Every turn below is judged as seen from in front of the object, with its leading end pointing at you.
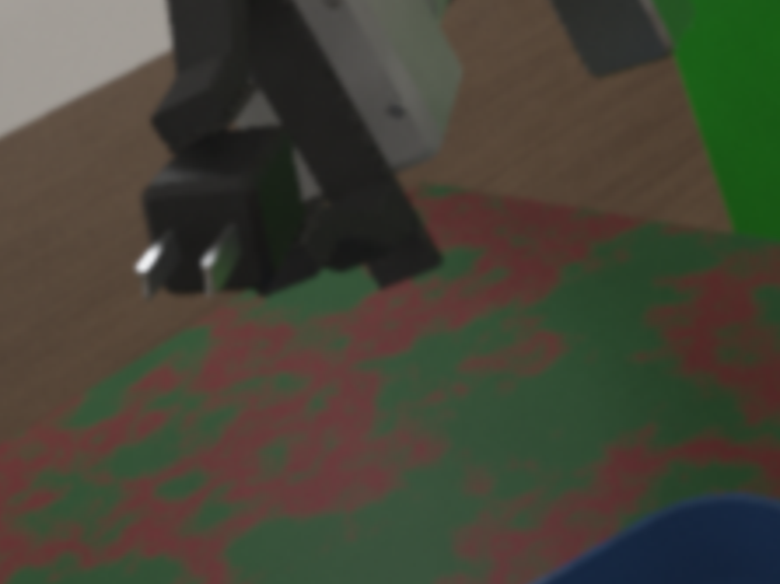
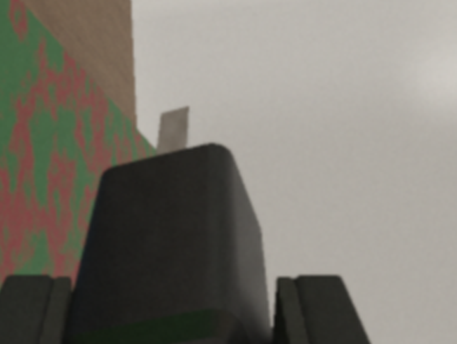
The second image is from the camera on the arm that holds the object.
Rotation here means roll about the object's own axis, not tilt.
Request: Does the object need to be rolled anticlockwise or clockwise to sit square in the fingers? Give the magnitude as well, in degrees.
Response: anticlockwise, 19°

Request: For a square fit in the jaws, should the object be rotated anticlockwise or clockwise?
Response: anticlockwise

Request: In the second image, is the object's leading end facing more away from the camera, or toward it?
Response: away
